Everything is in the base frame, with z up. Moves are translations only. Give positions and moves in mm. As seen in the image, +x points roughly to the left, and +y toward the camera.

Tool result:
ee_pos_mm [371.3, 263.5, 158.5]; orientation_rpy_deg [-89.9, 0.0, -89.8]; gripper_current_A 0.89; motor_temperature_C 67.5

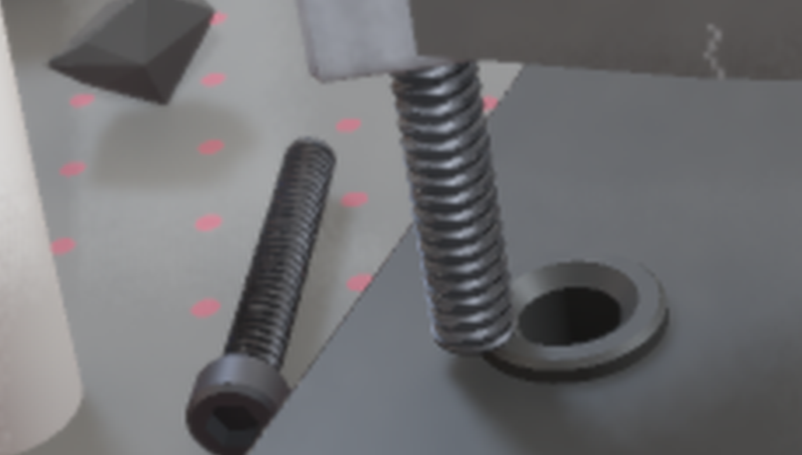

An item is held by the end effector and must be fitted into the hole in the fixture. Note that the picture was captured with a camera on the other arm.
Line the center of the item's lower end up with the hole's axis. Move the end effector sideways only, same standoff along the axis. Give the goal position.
[365.7, 261.8, 158.5]
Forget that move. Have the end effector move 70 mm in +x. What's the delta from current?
[70.0, 0.0, 0.0]
